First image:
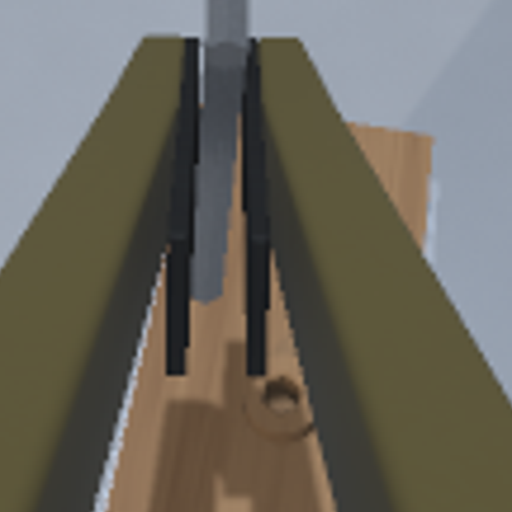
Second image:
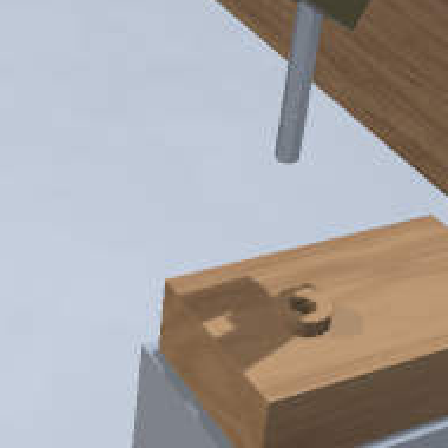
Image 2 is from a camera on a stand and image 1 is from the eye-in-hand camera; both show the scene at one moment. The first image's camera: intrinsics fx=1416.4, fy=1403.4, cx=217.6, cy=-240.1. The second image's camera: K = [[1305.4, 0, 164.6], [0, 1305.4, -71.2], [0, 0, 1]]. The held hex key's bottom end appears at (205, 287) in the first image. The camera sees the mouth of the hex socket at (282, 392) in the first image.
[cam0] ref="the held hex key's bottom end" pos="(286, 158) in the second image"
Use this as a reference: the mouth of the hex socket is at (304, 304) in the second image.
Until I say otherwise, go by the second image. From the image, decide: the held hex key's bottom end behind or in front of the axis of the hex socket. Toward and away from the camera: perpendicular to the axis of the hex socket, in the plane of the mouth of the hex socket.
Behind

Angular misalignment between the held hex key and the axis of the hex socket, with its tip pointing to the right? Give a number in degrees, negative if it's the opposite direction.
-1

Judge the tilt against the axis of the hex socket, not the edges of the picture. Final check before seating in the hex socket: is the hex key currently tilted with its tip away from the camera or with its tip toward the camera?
It is tilted with its tip 2° away from the camera.

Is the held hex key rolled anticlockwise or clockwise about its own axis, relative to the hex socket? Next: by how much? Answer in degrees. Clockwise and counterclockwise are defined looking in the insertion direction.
Unclear from this view: probably between 3° anticlockwise and 34° anticlockwise. A closer look or another angle would help.

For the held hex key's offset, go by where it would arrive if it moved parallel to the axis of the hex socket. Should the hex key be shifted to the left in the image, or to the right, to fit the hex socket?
It should be shifted to the right.

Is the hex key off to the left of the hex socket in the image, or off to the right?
It's off to the left.
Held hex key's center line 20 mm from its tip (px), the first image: (213, 184)
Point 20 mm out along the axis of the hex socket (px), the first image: (289, 306)
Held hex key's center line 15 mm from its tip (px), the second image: (299, 75)
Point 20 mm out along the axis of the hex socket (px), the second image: (319, 194)
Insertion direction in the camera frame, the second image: [-0.08, 0.94, 0.34]
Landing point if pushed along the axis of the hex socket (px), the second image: (271, 273)
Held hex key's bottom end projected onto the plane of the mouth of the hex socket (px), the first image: (204, 382)
